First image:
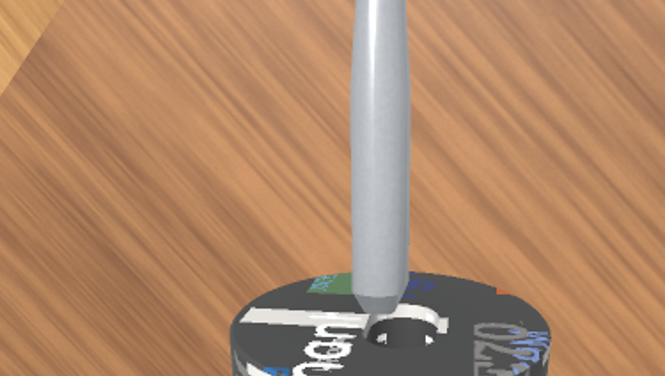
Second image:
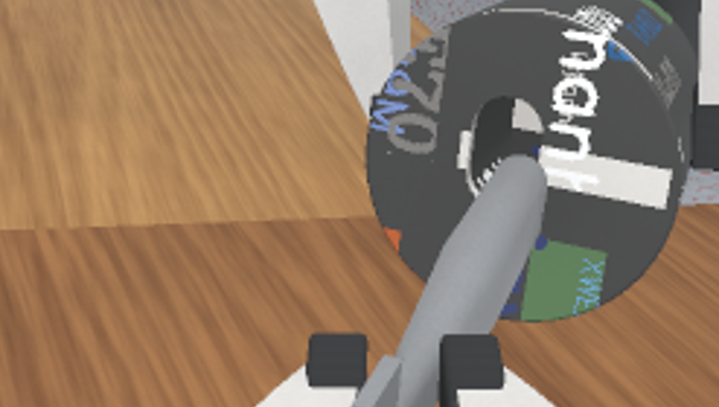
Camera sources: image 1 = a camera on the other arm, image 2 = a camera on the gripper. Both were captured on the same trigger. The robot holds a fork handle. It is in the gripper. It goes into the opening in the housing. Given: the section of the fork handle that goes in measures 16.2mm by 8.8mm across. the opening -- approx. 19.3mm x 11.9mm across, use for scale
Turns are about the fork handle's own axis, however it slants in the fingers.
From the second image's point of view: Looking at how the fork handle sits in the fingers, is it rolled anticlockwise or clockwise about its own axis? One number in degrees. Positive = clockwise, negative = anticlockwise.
+4
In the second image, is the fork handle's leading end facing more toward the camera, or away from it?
Away
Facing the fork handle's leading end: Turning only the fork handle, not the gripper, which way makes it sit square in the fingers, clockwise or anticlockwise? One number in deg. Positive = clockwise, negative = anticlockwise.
+4
